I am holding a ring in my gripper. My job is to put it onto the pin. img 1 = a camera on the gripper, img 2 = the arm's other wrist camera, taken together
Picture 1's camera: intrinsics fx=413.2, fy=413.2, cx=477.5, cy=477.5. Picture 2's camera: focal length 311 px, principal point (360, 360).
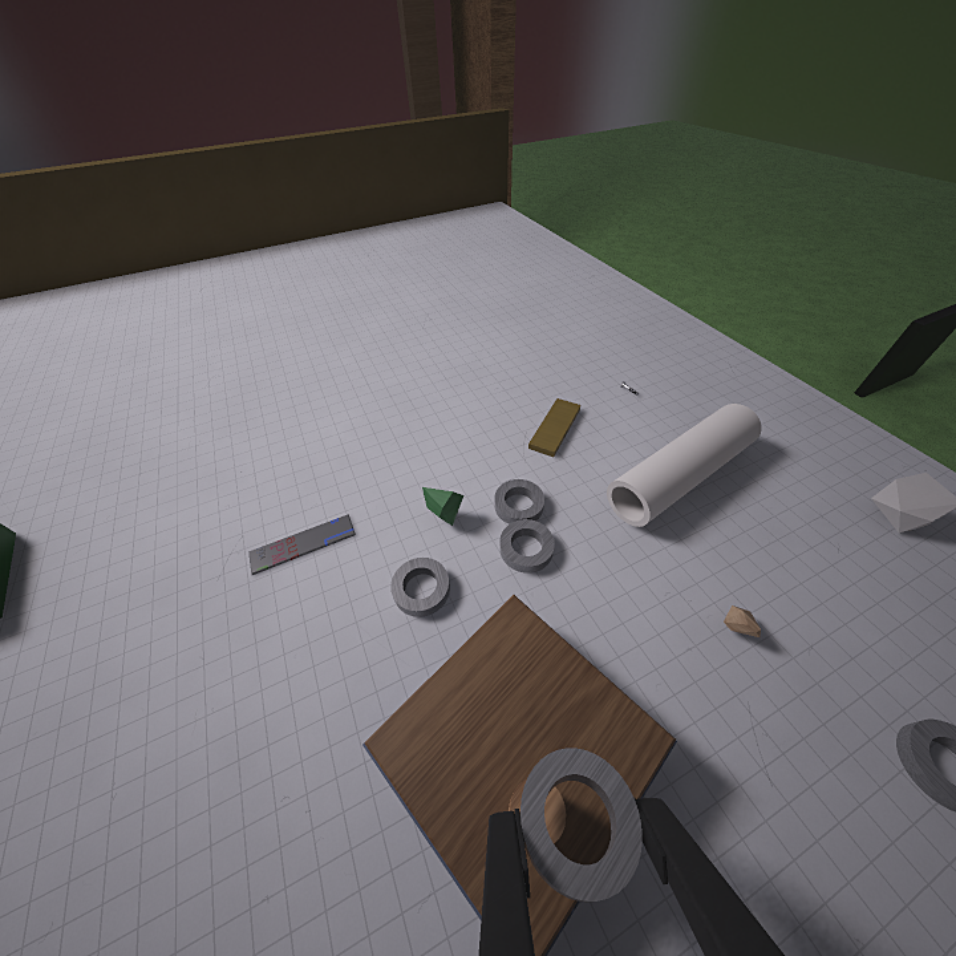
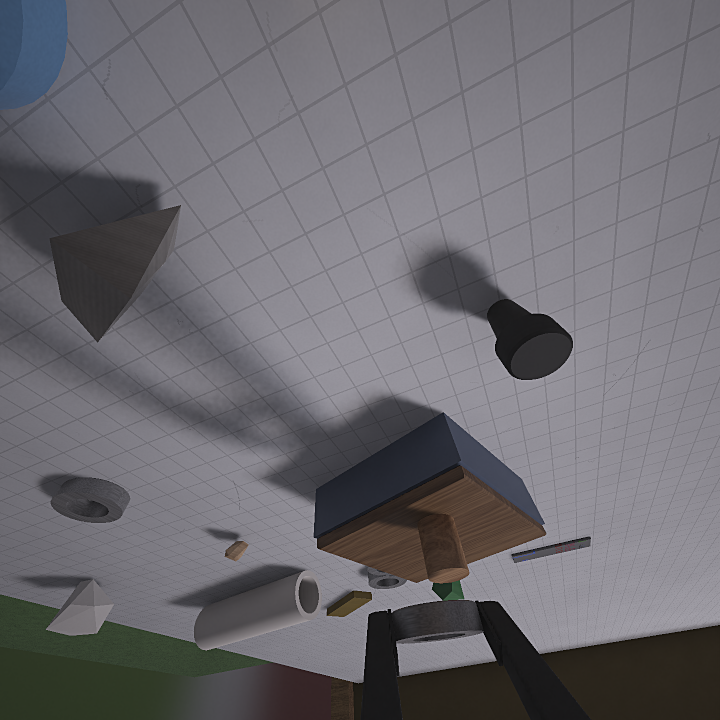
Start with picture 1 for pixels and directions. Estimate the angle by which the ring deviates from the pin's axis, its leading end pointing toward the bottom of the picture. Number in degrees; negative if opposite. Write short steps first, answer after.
Leading end at (576, 821)
10 mm back along its center line: (580, 815)
If it were straight, that would be at (582, 820)
The difference has a component of 5.1 px toward the top of the picture
At about 4.9 px/mm, that's 5.1 / 4.9 = 1.0 mm
Its tail end leans asin(1.0 / 10) = 6° that way, so its leading end points toward the bottom of the picture
Answer: +6
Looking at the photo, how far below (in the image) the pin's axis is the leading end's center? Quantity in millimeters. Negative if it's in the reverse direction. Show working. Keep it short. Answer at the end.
Leading end at (576, 821), pin at (537, 811)
Gap along the axis ≈ 10.9 mm
Pushed straight on, it lands at (571, 822)
Its miss has a component of 11.1 px toward the bottom of the picture
Scale that way ≈ 4.24 px/mm
Offset = 11.1 / 4.24 = 2.6 mm
Answer: +2.6
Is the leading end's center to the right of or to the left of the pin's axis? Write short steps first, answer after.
Leading end at (576, 821), pin at (537, 811)
Gap along the axis ≈ 10.9 mm
Pushed straight on, it lands at (571, 822)
Its miss has a component of 32.2 px to the right
Scale that way ≈ 3.28 px/mm
Offset = 32.2 / 3.28 = 9.8 mm
Answer: right
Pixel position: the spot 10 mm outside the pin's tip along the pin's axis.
(540, 809)
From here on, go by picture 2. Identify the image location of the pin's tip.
(448, 575)
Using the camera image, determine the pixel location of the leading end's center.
(433, 608)
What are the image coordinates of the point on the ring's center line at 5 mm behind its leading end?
(436, 625)
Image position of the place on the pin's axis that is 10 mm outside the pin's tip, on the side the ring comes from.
(456, 605)
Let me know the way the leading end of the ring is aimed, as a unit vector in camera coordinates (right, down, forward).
[-0.08, -0.69, 0.72]
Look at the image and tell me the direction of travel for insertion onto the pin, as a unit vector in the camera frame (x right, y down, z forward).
[-0.06, -0.61, 0.79]
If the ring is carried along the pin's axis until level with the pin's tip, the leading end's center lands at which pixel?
(426, 575)
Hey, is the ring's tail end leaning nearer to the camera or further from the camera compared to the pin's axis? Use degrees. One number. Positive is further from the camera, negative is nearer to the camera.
+6
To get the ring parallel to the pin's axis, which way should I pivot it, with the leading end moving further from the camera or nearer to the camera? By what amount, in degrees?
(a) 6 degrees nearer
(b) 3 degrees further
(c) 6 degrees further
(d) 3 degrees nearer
c
